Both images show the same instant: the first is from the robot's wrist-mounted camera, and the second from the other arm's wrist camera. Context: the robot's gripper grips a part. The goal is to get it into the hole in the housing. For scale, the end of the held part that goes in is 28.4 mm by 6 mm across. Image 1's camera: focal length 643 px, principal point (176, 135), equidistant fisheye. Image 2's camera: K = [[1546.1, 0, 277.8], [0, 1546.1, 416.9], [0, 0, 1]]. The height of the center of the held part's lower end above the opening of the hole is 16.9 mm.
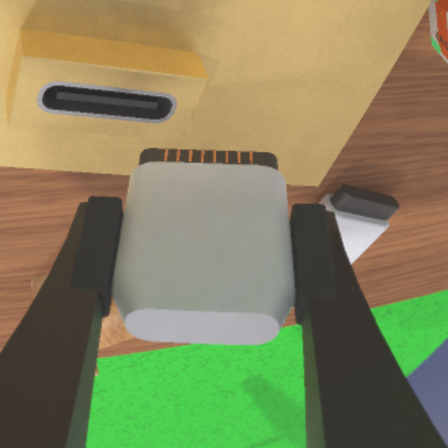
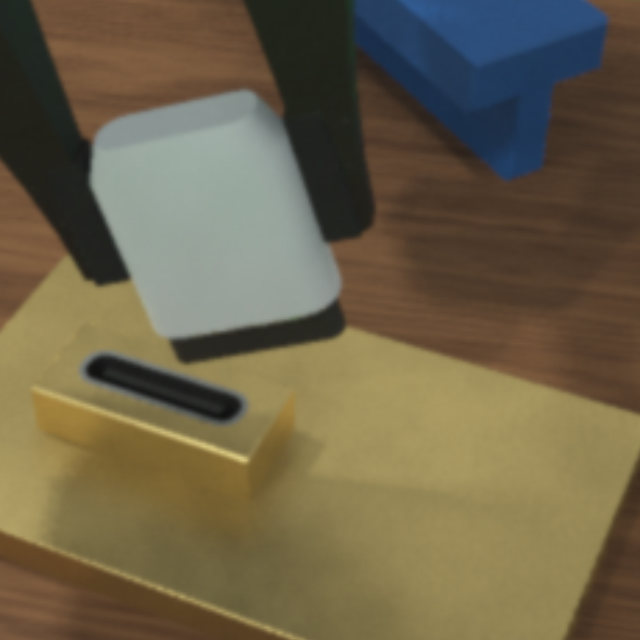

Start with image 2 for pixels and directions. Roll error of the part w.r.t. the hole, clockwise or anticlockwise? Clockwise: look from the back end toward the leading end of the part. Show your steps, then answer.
Across its leading end, its midline runs from (178, 355) to (346, 326)
Matched to the hole, that would run from (187, 337) to (339, 345)
So it's rolled about 19° anticlockwise
Final answer: anticlockwise
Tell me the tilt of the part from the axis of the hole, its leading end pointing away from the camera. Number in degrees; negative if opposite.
-8
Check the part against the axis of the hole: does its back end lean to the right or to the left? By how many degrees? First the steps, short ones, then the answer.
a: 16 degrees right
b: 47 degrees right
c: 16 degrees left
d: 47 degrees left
Leading end at (260, 341)
30 mm back along its center line: (200, 184)
If it were straight, that would be at (257, 190)
The difference has a component of 56.5 px to the left
At about 6.82 px/mm, that's 56.5 / 6.82 = 8.3 mm
Its back end leans asin(8.3 / 30) = 16° that way, so its leading end points to the right
Final answer: c
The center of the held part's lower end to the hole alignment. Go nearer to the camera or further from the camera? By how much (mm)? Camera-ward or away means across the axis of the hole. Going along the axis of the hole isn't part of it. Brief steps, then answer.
Image 2: leading end at (260, 341), hole at (162, 387)
Image 1: leading end at (208, 160), hole at (108, 102)
Let g be the gap along the axis, d the offset away from image 2's camera, and s the offset to the right in image 2
s ≈ 16.6 mm
In image 2 it looks 6.0 mm out along the axis: 0.71 g + 0.7 d - 0.03 s = 6.0
In image 1 it looks 16.4 mm out along the axis: 0.65 g - 0.76 d - 0.04 s = 16.4
Solving: g = 17.0 mm, d = -7.9 mm
Final answer: 7.9 mm further
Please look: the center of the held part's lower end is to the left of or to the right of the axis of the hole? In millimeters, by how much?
16.6 mm right
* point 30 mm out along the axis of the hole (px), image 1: (135, 207)
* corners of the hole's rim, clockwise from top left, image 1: (46, 83), (175, 98), (166, 120), (39, 108)
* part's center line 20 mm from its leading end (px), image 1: (205, 232)
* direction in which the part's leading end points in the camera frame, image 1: [0.06, -0.63, 0.78]
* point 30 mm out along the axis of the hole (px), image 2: (150, 251)
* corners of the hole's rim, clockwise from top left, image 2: (98, 351), (247, 399), (230, 425), (79, 375)
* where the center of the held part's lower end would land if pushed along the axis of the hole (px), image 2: (262, 415)
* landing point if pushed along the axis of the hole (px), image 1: (188, 107)
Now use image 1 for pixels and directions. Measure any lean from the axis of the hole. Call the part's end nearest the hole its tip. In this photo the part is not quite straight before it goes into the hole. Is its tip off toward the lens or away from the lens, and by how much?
Away from the lens, 8°
